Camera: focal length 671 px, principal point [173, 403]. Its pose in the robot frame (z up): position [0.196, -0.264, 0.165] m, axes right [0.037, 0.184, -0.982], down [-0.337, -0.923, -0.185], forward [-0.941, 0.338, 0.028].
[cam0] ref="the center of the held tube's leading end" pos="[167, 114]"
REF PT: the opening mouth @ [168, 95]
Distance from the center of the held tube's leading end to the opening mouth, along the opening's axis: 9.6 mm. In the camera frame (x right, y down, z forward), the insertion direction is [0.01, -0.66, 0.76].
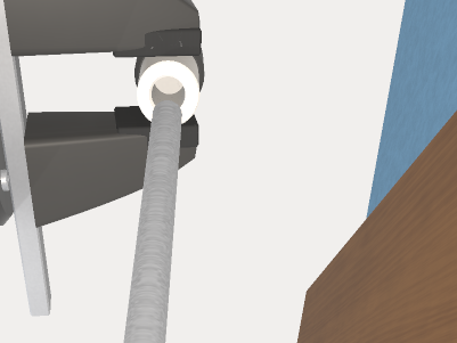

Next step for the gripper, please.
Tilt the held tube's back end 10.9° toward the viewer, pivoting on its tip. Shift the held tube 1.4 mm toward the viewer. Then push it straight in.
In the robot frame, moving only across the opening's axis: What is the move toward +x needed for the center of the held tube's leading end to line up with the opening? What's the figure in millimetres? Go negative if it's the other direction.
1.2
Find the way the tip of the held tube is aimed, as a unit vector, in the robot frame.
[-0.32, 0.94, 0.12]
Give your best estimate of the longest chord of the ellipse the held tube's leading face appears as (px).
30 px
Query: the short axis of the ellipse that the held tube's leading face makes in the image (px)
28 px
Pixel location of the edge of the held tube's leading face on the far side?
[166, 128]
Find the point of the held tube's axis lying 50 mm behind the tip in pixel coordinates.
[153, 255]
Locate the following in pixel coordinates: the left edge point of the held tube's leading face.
[152, 113]
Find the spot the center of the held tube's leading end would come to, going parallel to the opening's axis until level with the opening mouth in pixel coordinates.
[168, 101]
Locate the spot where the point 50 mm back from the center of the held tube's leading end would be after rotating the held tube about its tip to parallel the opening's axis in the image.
[162, 209]
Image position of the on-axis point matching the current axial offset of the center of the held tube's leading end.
[167, 108]
